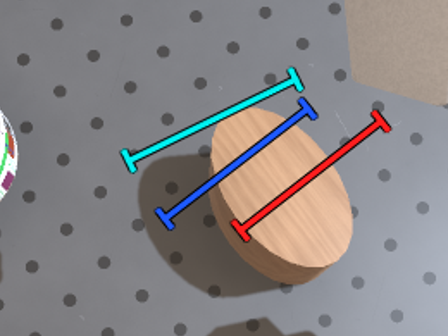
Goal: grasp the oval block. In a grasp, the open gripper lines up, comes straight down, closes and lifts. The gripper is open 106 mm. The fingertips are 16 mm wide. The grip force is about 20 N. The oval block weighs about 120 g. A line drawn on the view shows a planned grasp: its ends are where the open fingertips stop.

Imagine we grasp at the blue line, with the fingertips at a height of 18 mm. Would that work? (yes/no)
yes
